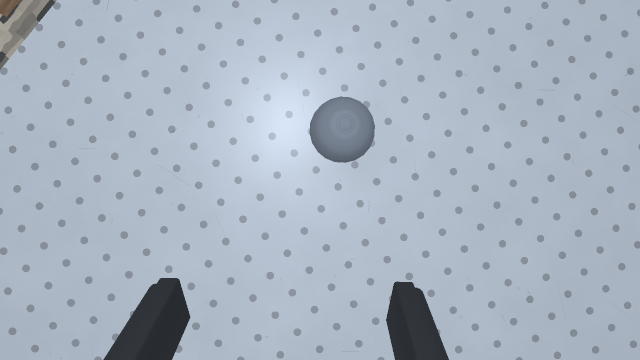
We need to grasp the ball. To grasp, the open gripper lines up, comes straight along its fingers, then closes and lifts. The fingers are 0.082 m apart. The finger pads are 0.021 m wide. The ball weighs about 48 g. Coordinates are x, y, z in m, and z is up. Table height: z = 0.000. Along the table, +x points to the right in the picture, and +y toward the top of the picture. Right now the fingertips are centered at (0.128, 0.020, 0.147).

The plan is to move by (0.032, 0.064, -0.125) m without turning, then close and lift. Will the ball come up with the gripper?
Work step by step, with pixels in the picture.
Open fingertips: (291, 163) and (388, 165)
Their height above the table: 0.022 m
Way in: clear.
The fingers overlap it by 0.011 m from their tips.
They meet a corner or a slope.
That's too steep for friction to hold.
Answer: No.
